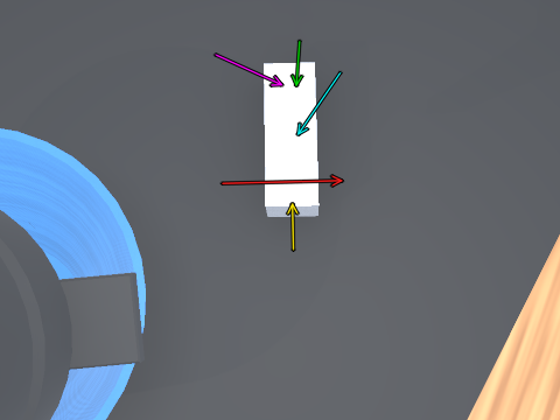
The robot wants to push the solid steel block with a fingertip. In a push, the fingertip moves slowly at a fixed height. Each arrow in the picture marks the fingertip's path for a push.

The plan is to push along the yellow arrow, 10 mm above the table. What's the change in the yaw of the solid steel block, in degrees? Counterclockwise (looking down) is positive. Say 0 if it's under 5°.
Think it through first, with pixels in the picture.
The push goes from (293, 249) to (292, 204).
In the picture, it goes mostly up.
The center of mass is at (291, 140).
The push's line passes through the center of mass.
Pushing up, through the center of mass, slides it with almost no turn.
Answer: 0
